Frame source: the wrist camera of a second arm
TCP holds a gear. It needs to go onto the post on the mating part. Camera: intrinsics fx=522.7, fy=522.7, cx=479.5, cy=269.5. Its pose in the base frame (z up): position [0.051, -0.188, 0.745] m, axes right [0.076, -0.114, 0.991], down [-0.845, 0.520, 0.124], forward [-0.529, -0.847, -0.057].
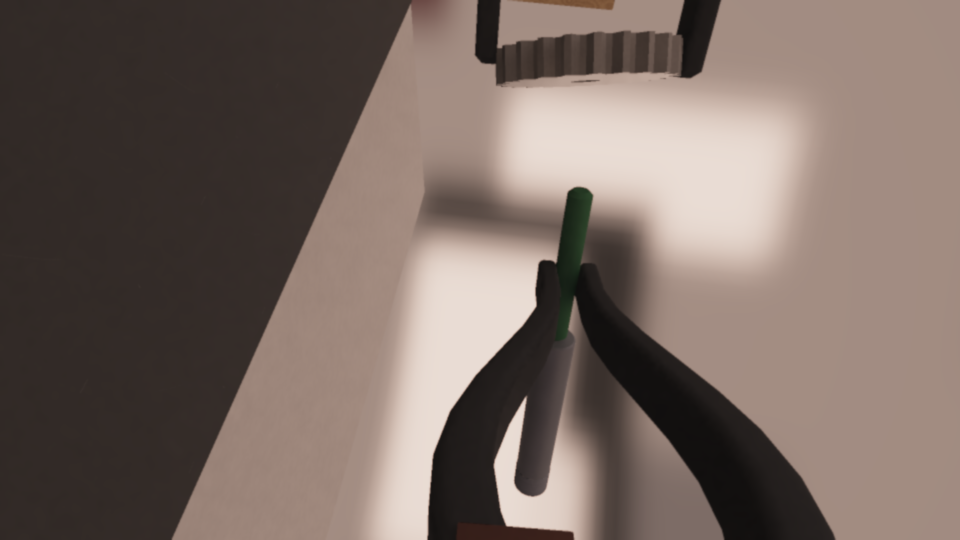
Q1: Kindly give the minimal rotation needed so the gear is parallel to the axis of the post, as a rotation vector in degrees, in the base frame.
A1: [0, -7, 15]

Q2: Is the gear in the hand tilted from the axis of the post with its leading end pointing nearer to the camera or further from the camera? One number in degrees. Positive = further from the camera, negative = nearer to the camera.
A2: -15

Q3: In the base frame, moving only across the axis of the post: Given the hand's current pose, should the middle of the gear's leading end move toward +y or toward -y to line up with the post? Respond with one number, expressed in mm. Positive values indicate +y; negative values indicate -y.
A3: +3.6

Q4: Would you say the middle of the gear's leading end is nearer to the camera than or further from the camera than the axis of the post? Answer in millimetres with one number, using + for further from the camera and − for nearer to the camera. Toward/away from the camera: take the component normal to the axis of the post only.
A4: +3.2

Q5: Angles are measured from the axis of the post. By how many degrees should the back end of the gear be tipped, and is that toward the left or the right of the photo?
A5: 9°, toward the right.

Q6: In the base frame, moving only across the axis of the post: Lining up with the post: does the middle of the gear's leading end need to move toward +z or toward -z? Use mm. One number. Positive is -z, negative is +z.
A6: -3.5
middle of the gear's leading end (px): (585, 81)
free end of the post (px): (581, 189)
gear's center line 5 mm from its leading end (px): (585, 61)
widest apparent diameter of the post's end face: 17 px
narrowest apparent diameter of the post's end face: 6 px
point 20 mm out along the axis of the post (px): (592, 121)
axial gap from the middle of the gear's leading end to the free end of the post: 29.6 mm
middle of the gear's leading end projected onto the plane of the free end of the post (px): (568, 184)
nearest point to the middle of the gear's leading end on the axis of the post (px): (599, 85)
